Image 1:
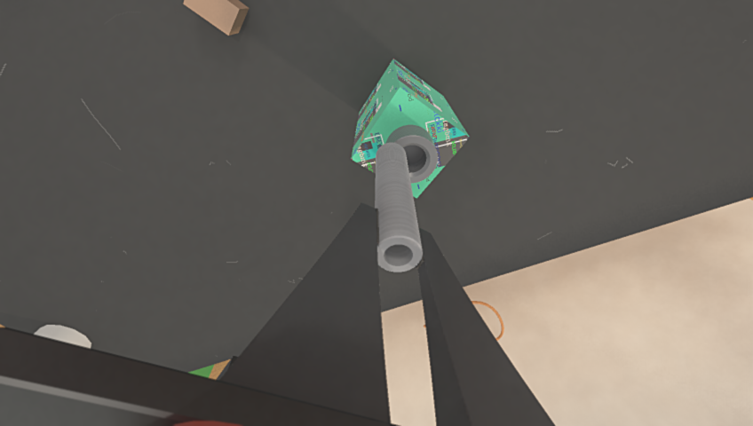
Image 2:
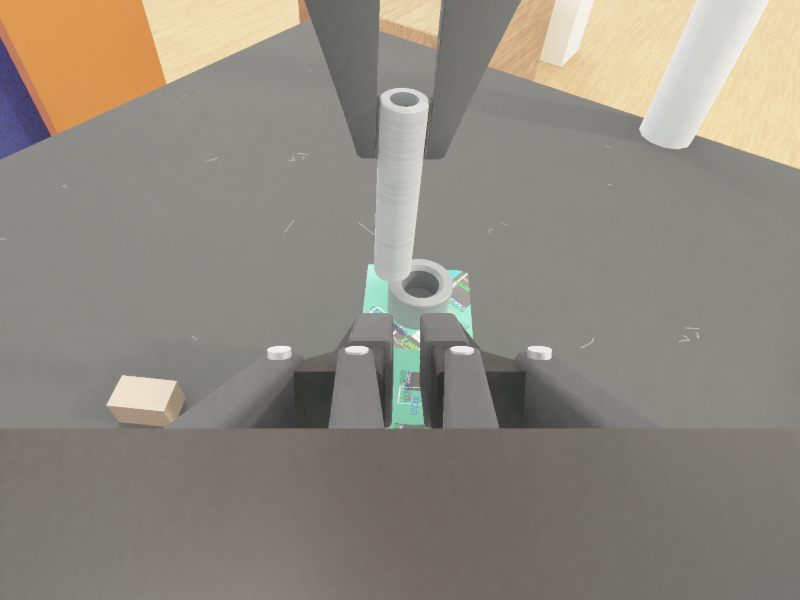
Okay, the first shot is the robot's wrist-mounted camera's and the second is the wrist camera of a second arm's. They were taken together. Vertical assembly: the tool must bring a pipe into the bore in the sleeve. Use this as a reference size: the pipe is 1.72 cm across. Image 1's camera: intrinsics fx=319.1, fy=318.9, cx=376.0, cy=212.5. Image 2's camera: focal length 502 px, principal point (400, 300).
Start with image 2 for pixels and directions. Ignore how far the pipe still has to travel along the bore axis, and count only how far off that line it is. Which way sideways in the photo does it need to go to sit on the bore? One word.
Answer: right
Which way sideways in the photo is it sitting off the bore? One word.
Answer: left
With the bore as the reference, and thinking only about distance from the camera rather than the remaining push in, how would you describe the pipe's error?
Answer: Closer to the camera than the target
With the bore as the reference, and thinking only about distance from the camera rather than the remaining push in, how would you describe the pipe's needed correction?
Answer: Further from the camera
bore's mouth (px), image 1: (411, 160)
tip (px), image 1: (390, 156)
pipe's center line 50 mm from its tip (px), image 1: (394, 204)
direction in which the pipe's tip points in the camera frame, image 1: [0.01, -0.56, 0.83]
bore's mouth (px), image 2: (420, 281)
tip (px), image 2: (392, 268)
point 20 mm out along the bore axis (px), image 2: (425, 251)
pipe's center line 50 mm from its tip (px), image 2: (398, 179)
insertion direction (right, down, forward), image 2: [-0.06, 0.65, 0.75]
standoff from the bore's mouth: 9.0 mm
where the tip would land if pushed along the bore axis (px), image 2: (391, 281)
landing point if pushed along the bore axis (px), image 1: (390, 150)
